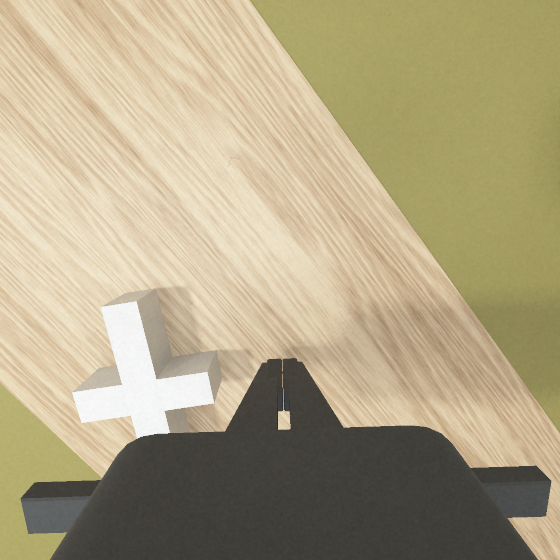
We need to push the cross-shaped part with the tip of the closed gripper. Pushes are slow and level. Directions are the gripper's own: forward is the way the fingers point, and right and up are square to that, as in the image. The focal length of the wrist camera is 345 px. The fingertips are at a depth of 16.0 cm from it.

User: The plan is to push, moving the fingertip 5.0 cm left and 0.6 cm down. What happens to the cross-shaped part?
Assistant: It slides along with almost no turn.

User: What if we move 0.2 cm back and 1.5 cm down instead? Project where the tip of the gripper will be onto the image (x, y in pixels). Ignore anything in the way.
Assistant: (283, 396)
